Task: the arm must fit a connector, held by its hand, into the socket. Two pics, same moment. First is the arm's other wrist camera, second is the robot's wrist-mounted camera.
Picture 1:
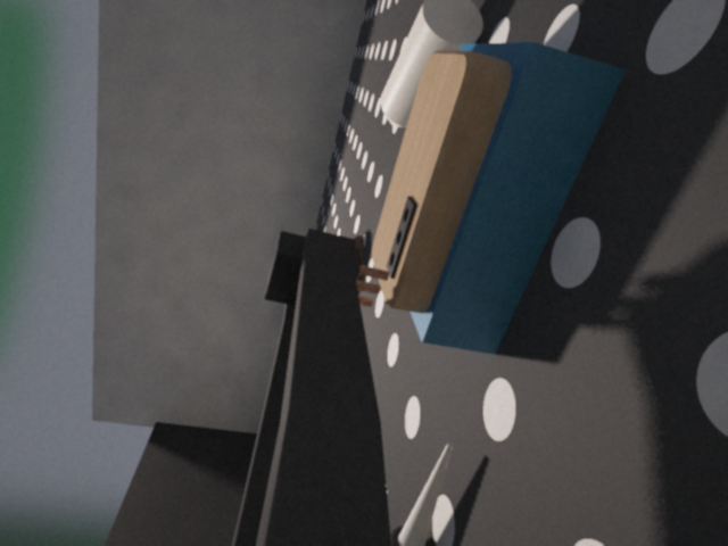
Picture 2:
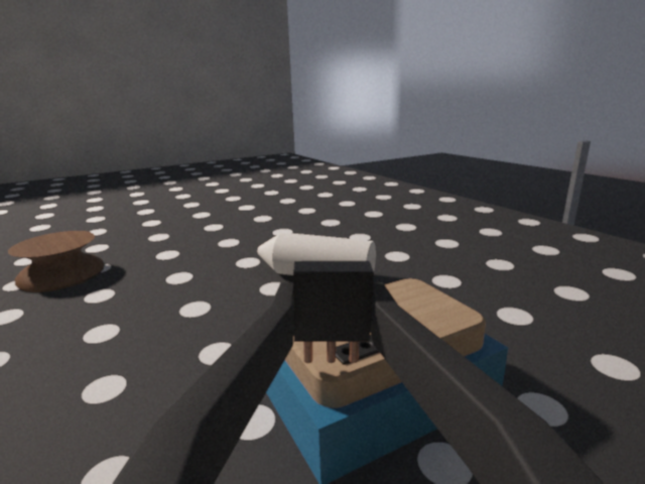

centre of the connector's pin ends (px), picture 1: [379, 290]
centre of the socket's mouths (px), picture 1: [398, 237]
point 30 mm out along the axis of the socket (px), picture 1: [308, 218]
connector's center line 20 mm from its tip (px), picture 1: [321, 277]
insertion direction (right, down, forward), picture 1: [0.97, 0.18, 0.18]
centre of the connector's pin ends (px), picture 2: [331, 360]
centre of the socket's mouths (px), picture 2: [365, 344]
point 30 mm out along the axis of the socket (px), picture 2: [366, 272]
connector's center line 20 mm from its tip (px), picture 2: [331, 310]
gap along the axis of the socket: 2.4 mm
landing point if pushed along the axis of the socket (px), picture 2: [331, 366]
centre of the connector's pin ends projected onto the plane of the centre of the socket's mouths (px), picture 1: [386, 291]
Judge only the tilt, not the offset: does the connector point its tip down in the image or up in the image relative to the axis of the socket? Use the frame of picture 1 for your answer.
down
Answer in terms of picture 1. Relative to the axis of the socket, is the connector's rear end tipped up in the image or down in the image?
up
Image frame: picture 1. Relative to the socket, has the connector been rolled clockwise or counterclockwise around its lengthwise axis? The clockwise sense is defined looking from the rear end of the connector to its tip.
clockwise
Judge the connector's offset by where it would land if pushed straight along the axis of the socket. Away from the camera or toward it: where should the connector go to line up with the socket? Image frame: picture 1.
Toward it
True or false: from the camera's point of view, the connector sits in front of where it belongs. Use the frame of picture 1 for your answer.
False
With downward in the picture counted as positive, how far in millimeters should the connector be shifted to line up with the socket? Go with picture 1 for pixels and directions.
-18.3 mm
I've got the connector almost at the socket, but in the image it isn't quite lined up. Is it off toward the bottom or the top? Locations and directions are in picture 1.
bottom
